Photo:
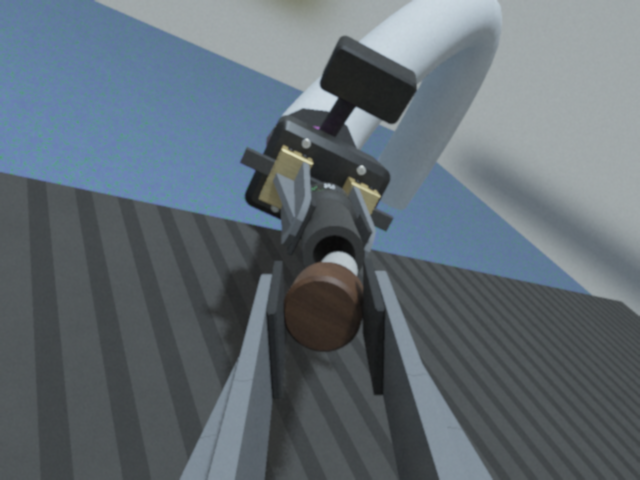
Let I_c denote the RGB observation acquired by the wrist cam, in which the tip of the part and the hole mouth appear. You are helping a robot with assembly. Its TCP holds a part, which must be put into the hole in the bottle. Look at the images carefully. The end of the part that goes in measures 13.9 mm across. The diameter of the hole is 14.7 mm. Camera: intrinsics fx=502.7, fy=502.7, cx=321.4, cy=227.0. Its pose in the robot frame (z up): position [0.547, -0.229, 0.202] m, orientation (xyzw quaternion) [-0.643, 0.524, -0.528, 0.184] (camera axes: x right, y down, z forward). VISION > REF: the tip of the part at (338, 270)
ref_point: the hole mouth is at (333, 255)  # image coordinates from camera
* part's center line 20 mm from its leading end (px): (330, 291)
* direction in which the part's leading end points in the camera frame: [0.14, -0.20, 0.97]
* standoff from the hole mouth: 15.4 mm
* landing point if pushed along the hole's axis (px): (334, 254)

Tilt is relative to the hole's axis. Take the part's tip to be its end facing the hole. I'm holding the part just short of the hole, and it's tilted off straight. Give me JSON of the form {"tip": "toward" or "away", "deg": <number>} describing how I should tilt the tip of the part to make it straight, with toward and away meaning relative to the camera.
{"tip": "toward", "deg": 7}

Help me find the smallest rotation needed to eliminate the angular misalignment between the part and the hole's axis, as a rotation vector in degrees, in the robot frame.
[2, 1, 12]

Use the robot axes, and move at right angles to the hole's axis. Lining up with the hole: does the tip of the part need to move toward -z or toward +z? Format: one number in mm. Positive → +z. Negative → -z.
-0.7

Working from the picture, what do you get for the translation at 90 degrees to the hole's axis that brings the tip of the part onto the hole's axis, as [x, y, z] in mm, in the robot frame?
[-0.1, 0.0, -0.7]

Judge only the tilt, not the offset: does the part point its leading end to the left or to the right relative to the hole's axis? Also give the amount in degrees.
10° right

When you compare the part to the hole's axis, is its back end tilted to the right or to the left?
left

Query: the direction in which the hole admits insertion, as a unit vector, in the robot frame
[0.97, -0.15, -0.17]
